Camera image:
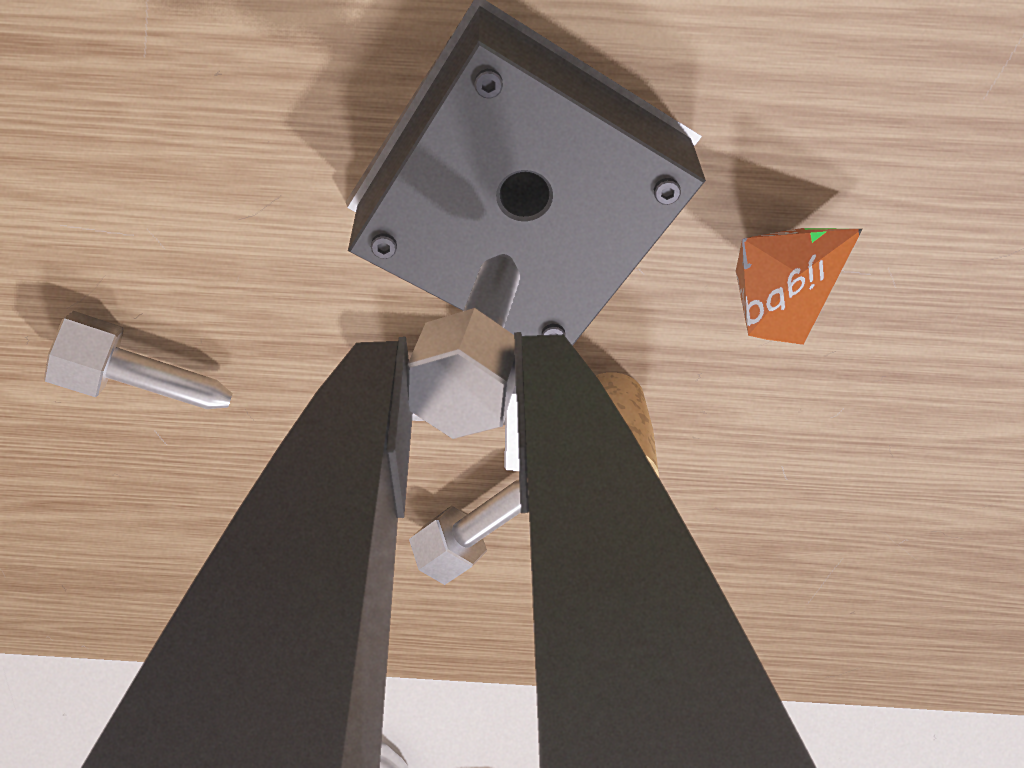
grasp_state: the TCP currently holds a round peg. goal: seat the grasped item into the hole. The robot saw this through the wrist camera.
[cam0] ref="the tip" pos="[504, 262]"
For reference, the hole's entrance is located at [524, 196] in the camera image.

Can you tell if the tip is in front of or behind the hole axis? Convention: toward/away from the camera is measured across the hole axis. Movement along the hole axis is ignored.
behind

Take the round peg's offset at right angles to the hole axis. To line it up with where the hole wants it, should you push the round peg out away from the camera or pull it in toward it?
Pull in

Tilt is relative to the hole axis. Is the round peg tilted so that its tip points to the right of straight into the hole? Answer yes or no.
yes

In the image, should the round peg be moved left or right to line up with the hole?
Right

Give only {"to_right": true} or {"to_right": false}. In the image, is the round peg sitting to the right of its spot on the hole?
{"to_right": false}

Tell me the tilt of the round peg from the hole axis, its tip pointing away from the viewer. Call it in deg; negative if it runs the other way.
-0.5

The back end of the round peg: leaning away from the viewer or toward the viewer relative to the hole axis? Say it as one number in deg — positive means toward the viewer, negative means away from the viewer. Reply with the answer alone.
-0.5

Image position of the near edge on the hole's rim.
[524, 173]

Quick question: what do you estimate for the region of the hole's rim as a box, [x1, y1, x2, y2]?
[499, 173, 549, 218]

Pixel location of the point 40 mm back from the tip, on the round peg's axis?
[459, 385]

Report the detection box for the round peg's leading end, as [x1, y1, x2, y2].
[494, 254, 513, 270]

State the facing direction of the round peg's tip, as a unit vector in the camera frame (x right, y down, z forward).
[0.18, -0.60, 0.78]

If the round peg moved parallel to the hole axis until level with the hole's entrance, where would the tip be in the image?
[503, 239]

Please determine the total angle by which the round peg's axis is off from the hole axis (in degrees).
11.3°
